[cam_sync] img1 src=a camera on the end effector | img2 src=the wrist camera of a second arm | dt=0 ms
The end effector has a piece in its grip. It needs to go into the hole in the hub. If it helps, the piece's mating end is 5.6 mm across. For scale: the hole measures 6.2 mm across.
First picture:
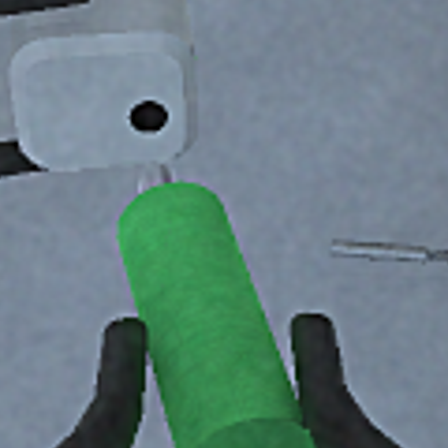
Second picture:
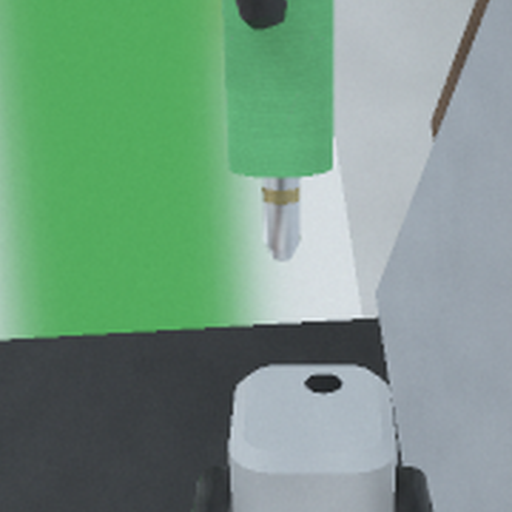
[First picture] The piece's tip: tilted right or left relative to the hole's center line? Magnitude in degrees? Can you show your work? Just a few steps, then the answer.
Tip at (152, 168)
50 mm back along its center line: (233, 413)
If it were straight, that would be at (172, 423)
The difference has a component of 61.1 px right
At about 8.48 px/mm, that's 61.1 / 8.48 = 7.2 mm
Its rear end leans asin(7.2 / 50) = 8° that way, so its tip points left
Answer: 8 degrees left
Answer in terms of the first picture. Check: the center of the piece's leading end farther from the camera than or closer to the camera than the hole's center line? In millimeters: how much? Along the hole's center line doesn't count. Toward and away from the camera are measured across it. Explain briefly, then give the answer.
The first picture: tip at (152, 168), hole at (148, 117)
The second picture: tip at (282, 258), hole at (323, 383)
Let g be the gap along the axis, d the offset away from the first picture's camera, and s the offset to the right in the first picture
s ≈ 0.0 mm
In the first picture it looks 7.5 mm out along the axis: 0.57 g + 0.82 d = 7.5
In the second picture it looks 19.0 mm out along the axis: 0.85 g + 0.01 d + 0.52 s = 19.0
Solving: g = 22.4 mm, d = -6.4 mm
Answer: 6.4 mm closer
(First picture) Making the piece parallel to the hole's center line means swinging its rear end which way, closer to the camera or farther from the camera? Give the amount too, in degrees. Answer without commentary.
0 degrees
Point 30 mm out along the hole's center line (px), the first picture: (158, 235)
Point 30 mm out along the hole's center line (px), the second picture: (324, 211)
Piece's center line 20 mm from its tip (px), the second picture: (280, 124)
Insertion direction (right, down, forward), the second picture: [0.00, 0.85, 0.53]
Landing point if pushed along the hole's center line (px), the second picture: (284, 383)
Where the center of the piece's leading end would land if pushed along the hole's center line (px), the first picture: (145, 84)
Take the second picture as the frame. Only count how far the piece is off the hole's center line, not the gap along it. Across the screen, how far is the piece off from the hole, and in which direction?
6.4 mm to the left
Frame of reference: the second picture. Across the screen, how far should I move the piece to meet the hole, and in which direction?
6.4 mm to the right
